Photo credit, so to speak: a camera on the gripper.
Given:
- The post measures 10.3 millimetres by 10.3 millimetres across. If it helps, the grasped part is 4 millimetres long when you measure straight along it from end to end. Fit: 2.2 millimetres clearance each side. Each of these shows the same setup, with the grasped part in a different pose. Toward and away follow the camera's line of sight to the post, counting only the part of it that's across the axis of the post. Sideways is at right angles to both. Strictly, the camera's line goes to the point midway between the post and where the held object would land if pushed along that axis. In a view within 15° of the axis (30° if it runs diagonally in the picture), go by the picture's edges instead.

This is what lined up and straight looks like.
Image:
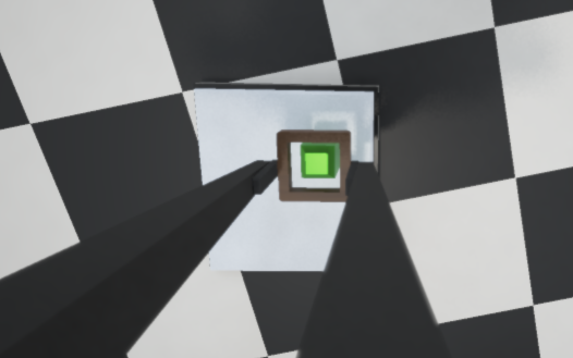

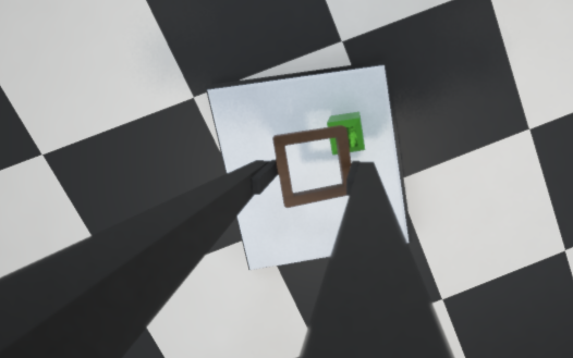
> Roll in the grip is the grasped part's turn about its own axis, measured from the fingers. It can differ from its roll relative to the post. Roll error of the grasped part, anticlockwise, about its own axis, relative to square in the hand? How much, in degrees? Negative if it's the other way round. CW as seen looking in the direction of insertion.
8
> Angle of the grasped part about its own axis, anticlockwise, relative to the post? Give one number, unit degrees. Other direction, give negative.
-2

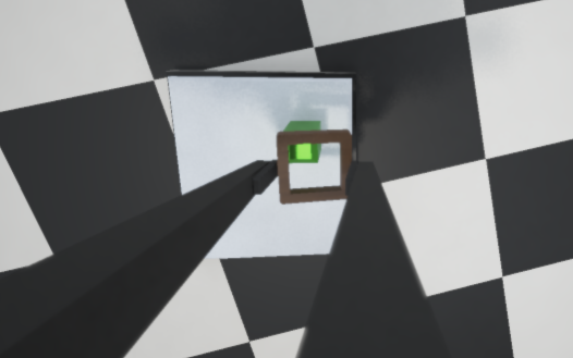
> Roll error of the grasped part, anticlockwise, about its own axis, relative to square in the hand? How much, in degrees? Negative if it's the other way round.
0
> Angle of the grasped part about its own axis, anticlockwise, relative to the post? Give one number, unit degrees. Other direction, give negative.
0

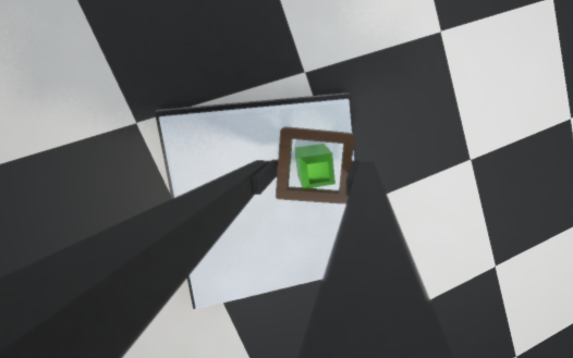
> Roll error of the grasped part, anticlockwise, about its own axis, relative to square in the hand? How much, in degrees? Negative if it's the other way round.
-5
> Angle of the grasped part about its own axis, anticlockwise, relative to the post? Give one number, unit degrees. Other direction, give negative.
-11

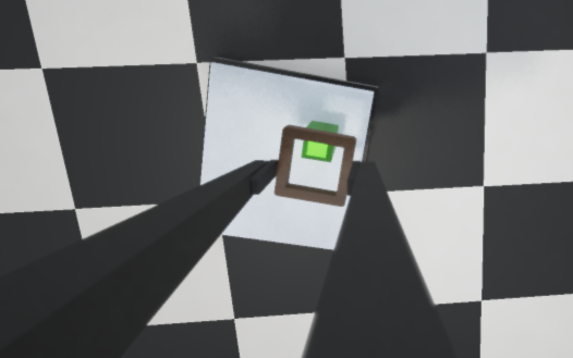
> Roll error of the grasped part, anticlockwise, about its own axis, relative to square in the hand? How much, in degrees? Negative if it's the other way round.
-10
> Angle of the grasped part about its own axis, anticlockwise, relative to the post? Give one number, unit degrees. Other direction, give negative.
0
